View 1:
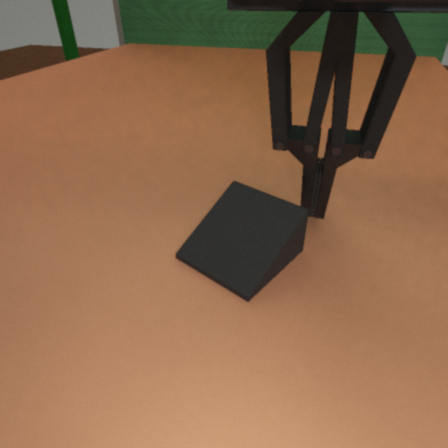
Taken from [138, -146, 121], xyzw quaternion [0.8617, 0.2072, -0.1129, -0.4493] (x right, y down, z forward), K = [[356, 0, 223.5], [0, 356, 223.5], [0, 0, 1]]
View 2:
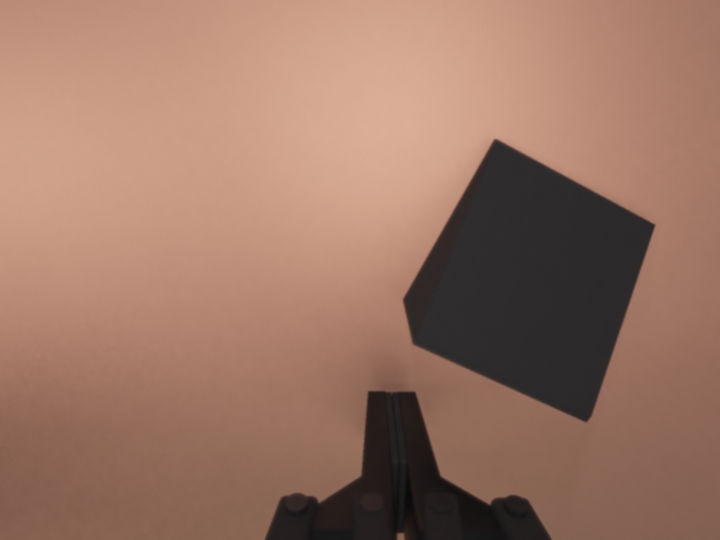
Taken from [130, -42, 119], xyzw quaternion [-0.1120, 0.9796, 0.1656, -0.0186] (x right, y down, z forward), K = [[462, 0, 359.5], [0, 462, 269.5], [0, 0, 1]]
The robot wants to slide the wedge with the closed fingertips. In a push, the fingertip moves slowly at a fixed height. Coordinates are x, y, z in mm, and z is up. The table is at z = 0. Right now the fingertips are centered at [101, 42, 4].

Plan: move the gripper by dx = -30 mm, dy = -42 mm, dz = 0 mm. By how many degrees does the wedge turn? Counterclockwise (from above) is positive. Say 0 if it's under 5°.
26

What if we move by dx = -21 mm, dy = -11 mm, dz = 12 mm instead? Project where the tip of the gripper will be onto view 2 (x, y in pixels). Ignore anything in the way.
[478, 433]

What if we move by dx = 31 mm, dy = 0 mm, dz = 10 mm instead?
[284, 425]

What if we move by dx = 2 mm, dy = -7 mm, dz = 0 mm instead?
[390, 403]
